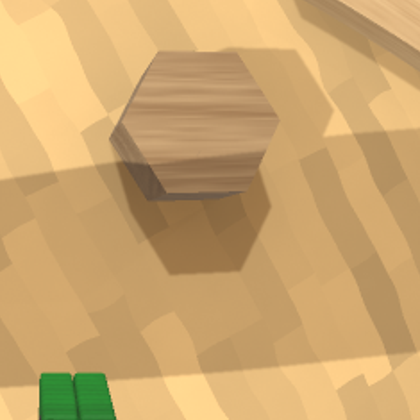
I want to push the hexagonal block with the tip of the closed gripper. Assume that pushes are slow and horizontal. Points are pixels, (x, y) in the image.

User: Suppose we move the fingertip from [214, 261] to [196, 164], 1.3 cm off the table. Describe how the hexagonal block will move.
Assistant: It slides along with almost no turn.
